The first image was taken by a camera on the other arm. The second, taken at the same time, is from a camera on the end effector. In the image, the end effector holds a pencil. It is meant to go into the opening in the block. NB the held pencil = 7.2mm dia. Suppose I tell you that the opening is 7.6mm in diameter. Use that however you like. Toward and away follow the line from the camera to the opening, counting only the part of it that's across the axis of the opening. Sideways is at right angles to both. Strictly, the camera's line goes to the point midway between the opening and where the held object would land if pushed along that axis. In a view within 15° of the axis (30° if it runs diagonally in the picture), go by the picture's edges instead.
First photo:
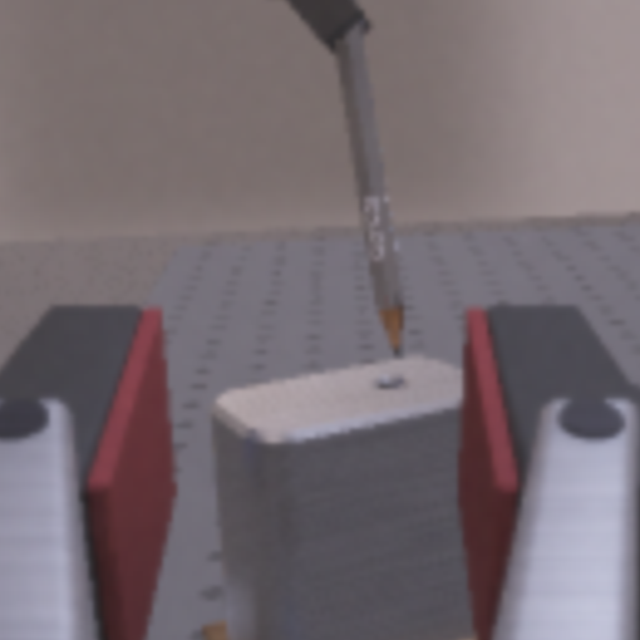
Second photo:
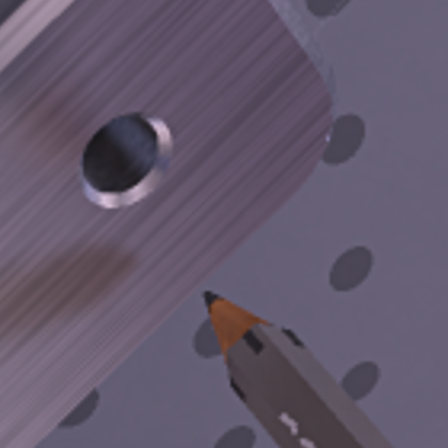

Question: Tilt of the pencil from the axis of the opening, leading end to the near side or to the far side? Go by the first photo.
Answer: near side
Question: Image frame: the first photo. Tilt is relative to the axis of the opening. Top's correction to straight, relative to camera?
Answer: 9.5° toward the camera.
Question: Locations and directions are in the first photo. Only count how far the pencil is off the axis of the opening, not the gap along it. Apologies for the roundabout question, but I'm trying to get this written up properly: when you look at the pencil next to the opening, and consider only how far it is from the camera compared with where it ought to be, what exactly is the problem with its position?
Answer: It's too close to the camera
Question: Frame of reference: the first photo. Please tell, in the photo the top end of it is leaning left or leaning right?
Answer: left
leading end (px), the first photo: [398, 358]
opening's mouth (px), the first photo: [390, 382]
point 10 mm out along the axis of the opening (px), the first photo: [389, 341]
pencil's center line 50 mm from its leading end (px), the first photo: [363, 134]
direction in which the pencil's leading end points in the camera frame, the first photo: [0.16, 0.98, 0.11]
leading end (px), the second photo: [207, 294]
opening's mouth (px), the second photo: [125, 160]
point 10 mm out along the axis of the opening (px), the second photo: [185, 224]
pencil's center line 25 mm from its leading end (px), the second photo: [328, 439]
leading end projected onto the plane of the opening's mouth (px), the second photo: [157, 240]
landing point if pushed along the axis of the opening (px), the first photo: [399, 395]
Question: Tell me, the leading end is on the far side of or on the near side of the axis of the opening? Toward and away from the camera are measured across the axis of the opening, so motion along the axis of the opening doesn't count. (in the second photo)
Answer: far side
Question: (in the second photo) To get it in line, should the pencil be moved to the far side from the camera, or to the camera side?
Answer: To the camera side, 9.6 mm.
